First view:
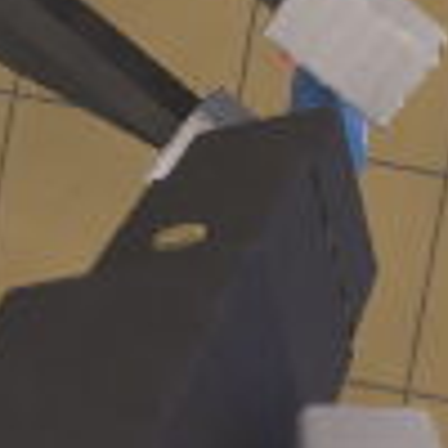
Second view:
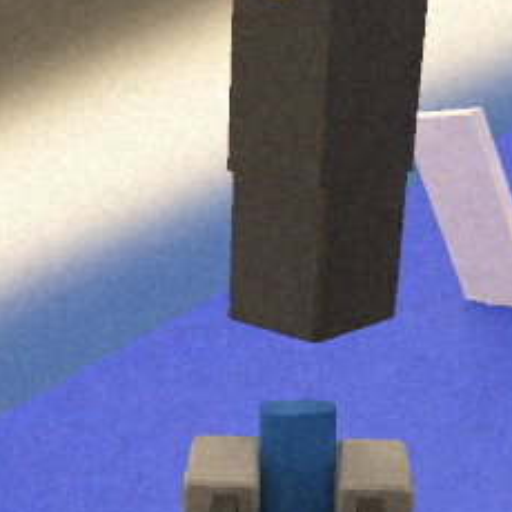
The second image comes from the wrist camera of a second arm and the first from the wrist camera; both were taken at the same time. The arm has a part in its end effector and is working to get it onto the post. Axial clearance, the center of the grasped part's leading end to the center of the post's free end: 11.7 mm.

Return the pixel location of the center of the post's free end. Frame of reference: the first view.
[321, 166]

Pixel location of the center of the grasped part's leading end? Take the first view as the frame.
[286, 205]

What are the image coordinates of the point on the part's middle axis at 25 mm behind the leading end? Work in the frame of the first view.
[239, 296]

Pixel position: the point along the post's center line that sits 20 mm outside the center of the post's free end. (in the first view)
[314, 233]

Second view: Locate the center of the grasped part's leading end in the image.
[312, 317]

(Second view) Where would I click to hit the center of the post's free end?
[297, 406]

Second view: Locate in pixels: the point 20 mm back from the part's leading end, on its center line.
[323, 149]

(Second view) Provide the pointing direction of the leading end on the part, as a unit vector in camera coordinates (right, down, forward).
[-0.05, 0.91, 0.41]

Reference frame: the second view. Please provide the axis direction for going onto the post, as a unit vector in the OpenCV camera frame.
[0.00, 0.95, 0.32]

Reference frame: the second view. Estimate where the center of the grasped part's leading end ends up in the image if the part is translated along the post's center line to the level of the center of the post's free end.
[312, 411]

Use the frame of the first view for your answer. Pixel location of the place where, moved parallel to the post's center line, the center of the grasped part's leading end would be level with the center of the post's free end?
[291, 167]

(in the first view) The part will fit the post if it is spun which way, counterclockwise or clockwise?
clockwise

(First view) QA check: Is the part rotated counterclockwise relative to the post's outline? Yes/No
Yes

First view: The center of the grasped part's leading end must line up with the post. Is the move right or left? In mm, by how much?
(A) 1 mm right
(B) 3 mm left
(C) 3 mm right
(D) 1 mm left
C

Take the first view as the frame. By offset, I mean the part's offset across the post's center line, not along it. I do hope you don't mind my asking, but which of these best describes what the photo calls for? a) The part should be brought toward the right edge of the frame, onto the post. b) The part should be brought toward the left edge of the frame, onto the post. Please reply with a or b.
a

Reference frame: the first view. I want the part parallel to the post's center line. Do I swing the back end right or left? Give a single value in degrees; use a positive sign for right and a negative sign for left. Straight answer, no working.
6

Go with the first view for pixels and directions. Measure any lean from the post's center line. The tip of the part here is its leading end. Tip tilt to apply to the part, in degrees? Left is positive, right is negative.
+6°
